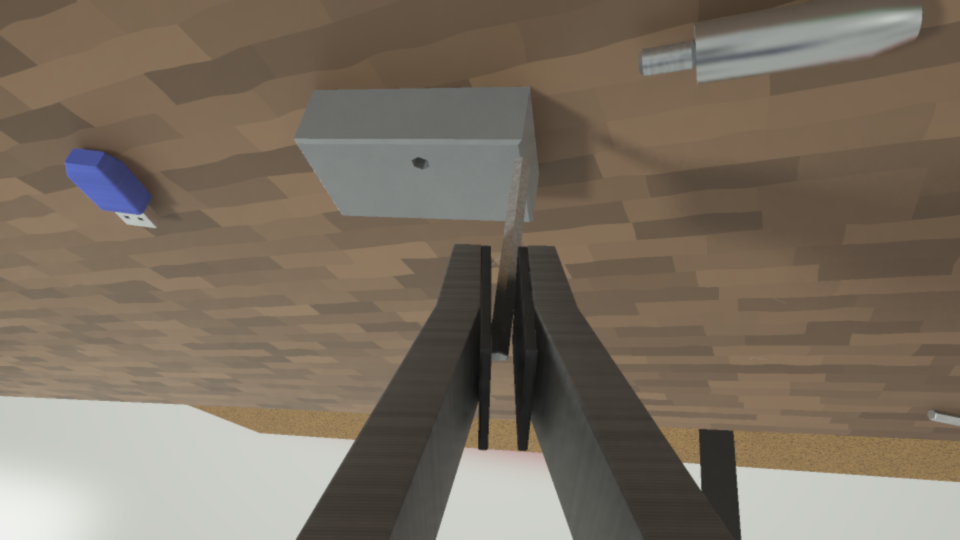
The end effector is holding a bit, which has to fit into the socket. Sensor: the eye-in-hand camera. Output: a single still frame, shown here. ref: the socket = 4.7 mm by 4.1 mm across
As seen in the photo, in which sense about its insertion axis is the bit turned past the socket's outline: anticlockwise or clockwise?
clockwise

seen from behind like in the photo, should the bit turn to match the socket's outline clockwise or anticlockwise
anticlockwise

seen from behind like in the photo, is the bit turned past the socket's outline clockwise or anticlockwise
clockwise

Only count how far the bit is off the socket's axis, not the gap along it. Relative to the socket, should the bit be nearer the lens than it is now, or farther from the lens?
Farther

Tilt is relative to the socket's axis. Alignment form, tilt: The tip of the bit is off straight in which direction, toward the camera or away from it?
The tip is off straight by 3° away from the camera.

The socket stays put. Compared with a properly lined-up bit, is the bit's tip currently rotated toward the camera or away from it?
The tip is rotated 3° away from the camera.

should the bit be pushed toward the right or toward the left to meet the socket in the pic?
toward the left

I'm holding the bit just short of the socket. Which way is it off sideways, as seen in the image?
Right.
